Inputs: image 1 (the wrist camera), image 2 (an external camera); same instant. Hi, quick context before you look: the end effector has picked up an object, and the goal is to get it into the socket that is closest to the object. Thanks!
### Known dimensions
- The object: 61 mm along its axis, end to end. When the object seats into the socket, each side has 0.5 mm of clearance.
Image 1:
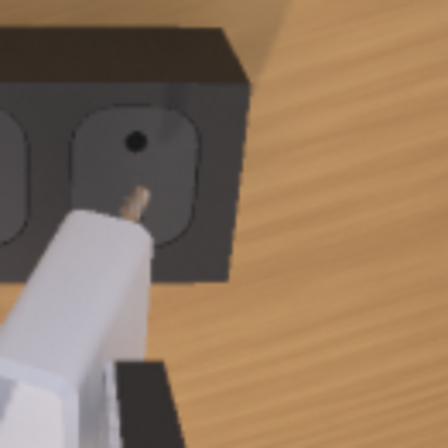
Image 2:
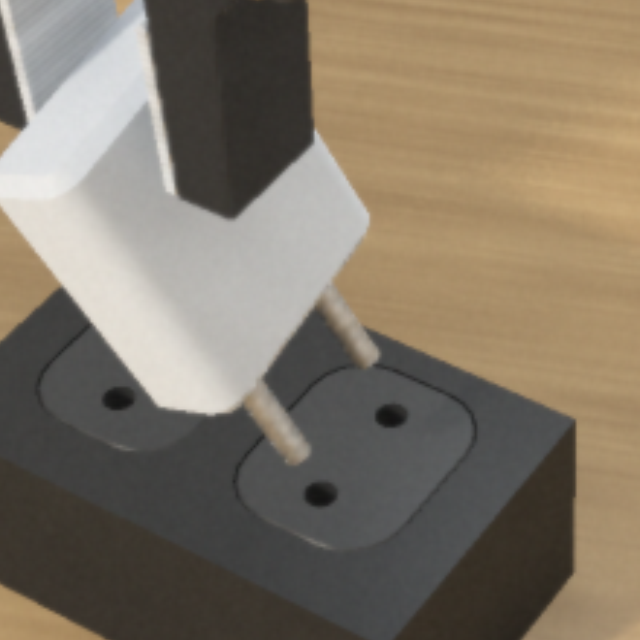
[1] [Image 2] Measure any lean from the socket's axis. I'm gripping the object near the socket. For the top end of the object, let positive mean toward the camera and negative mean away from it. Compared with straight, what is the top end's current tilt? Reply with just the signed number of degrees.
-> -7
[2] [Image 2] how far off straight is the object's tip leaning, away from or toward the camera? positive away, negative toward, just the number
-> -7°
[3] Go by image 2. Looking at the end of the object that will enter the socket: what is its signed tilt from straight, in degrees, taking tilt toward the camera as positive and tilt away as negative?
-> 7°
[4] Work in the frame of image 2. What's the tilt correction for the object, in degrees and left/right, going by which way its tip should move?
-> 23° left
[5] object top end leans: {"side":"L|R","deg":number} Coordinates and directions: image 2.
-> {"side":"L","deg":23}
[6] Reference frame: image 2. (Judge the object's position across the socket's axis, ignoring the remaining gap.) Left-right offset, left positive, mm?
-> 2.5 mm
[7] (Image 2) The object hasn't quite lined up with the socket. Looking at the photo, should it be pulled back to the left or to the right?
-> It should be pulled back to the right.
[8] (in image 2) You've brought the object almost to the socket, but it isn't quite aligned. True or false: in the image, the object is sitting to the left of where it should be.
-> True
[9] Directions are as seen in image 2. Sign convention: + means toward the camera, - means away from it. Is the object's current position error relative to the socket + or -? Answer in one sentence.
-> The error is +.
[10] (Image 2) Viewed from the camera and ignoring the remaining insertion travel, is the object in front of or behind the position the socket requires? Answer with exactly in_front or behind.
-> in_front
